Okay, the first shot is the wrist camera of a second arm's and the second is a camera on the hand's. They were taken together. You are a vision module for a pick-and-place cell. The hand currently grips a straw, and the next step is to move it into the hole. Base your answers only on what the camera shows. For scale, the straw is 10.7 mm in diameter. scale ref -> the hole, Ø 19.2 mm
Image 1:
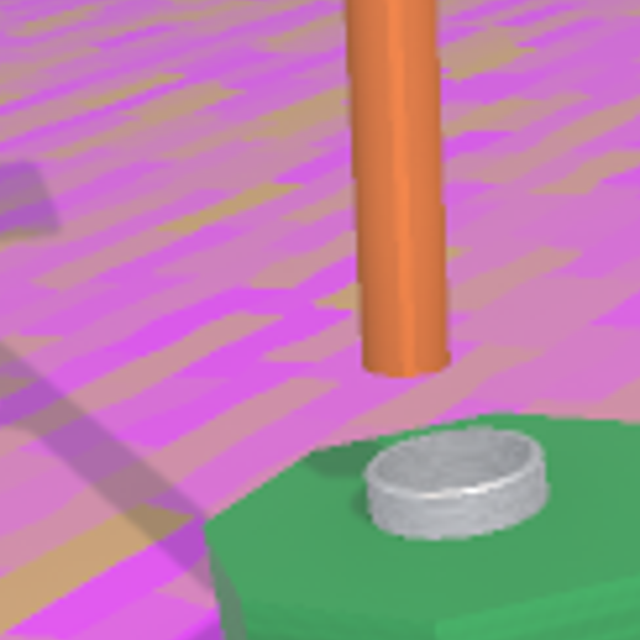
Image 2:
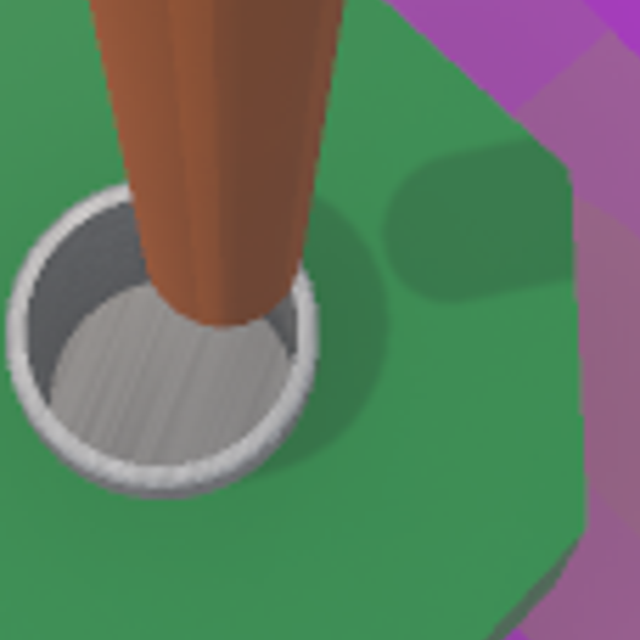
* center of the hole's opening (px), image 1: (453, 459)
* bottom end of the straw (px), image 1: (406, 364)
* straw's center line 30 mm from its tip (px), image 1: (395, 118)
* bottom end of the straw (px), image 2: (223, 248)
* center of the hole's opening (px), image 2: (161, 329)
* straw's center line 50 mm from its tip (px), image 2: (221, 147)
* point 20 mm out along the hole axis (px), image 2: (151, 271)
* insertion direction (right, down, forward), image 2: [-0.01, 0.31, 0.95]
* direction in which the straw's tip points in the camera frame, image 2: [-0.02, 0.22, 0.98]
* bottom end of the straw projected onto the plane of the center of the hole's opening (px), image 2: (226, 282)
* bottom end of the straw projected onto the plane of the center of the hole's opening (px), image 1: (418, 453)

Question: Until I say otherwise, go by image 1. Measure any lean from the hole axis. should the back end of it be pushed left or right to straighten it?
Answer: left

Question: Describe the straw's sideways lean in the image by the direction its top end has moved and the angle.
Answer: Right, 5°

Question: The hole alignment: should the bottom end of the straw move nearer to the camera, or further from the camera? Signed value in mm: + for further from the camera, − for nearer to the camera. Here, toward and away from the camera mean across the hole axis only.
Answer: -3.8

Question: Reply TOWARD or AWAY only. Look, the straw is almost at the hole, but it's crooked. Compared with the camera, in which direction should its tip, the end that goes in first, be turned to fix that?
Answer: AWAY

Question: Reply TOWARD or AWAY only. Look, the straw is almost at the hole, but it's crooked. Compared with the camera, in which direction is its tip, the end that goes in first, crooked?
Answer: TOWARD

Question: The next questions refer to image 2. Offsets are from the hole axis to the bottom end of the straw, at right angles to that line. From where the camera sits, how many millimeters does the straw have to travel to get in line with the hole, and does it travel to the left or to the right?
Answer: 4.5 mm, to the left

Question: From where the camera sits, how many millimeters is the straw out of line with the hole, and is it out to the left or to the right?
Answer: 4.5 mm, to the right

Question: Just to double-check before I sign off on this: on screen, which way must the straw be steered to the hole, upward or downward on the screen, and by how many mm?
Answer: Downward, 3.4 mm

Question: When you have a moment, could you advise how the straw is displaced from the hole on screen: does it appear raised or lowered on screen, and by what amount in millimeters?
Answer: Raised, 3.4 mm
